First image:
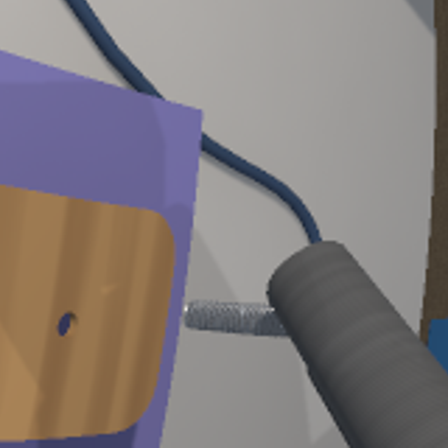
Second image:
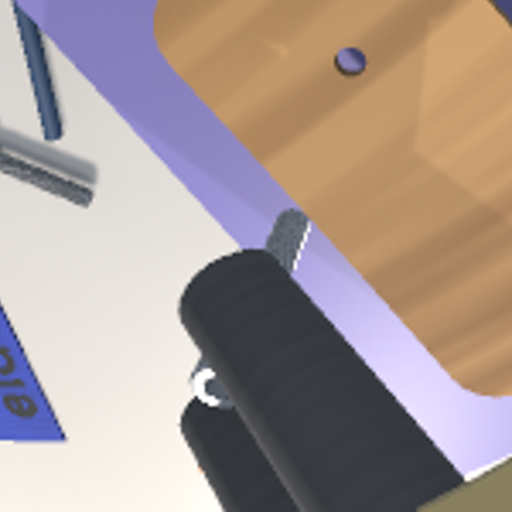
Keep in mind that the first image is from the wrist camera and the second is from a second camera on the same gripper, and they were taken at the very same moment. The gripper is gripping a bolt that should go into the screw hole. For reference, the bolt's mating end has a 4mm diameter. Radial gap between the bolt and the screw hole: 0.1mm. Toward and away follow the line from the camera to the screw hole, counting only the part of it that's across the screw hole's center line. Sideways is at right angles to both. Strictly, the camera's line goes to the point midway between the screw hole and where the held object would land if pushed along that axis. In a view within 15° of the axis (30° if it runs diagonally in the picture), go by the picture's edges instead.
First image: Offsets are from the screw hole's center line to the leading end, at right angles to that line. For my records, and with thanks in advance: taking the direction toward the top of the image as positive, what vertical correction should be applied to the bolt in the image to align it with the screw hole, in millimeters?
-4 mm
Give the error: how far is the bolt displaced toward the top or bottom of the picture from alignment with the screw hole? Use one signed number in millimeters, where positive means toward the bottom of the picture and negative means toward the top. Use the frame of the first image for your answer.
-4 mm
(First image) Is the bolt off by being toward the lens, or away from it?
Toward the lens, 4 mm.
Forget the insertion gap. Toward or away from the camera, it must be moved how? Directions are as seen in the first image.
Away from the camera
